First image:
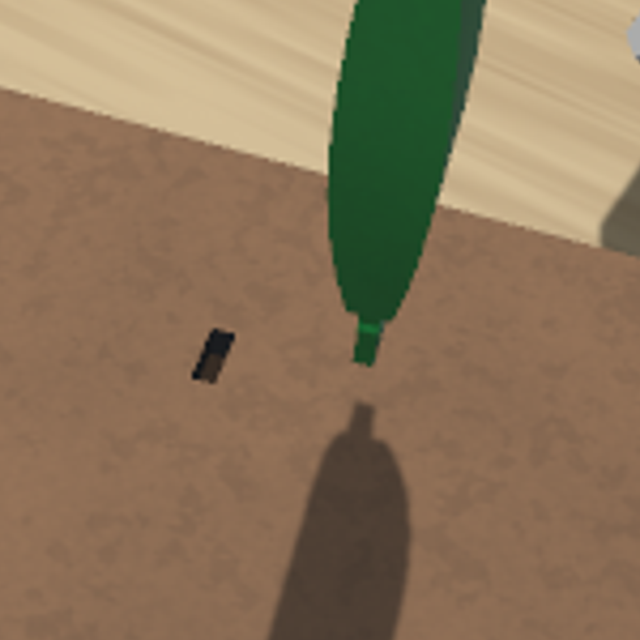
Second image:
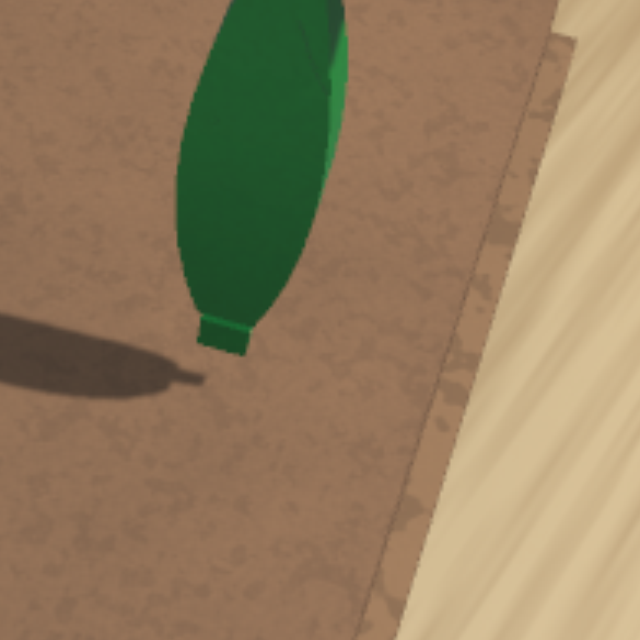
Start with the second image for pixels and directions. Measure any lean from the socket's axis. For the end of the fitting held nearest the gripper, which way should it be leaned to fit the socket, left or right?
left
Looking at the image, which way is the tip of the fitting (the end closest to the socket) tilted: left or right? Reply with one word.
left
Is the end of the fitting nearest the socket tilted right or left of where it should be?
left
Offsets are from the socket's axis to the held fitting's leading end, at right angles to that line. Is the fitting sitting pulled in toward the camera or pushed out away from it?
Pulled in toward the camera, 10 mm.
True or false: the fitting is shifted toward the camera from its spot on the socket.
True
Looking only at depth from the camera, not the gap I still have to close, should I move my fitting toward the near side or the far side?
Toward the far side.
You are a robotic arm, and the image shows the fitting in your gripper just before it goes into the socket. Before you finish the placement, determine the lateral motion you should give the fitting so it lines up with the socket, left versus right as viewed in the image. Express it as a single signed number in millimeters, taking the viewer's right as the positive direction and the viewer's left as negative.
+1 mm
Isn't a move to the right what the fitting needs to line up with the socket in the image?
Yes
